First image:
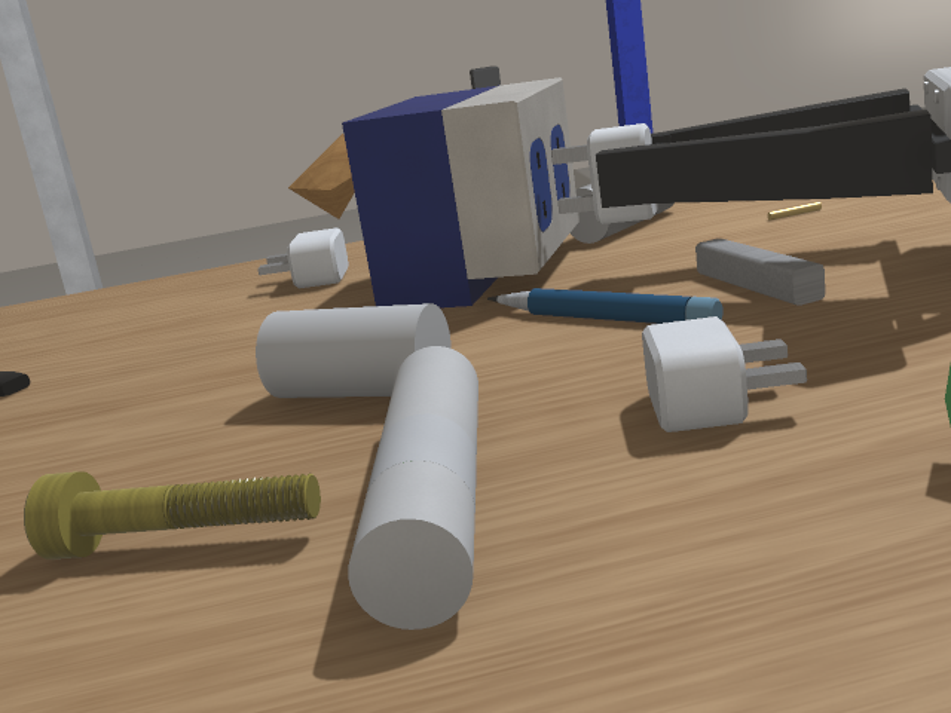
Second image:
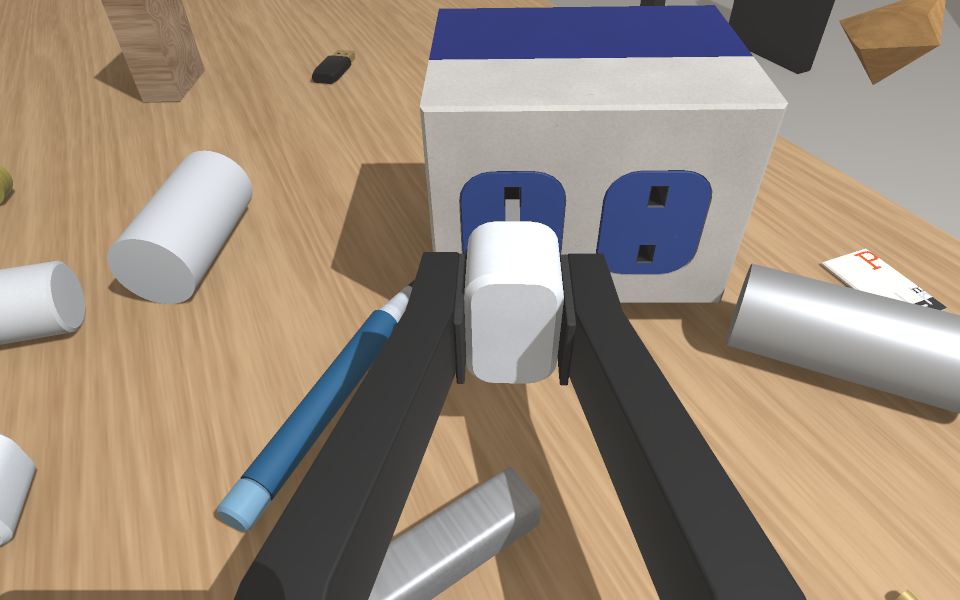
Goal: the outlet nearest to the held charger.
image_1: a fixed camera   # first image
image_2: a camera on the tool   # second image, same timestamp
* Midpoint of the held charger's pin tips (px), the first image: (555, 181)
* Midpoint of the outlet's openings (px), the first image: (541, 185)
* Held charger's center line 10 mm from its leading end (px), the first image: (577, 179)
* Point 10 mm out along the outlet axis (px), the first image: (563, 182)
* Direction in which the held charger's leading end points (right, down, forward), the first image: [-0.95, 0.06, 0.31]
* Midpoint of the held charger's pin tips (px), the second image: (511, 237)
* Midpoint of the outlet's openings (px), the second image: (512, 227)
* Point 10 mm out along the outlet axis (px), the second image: (512, 247)
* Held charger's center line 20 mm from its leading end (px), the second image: (511, 280)
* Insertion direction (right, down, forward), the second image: [0.02, -0.69, 0.73]
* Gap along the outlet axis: 6.6 mm
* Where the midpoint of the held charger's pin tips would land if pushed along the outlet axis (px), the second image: (510, 224)
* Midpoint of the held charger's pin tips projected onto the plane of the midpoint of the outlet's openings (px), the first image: (541, 183)

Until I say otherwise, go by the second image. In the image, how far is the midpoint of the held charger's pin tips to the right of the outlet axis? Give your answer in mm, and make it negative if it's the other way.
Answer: -0.3

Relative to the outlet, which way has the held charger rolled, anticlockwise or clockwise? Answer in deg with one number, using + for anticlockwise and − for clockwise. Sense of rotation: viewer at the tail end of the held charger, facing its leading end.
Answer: -1

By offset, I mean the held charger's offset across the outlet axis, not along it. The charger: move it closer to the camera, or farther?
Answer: Farther

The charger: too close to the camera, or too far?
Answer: Too close
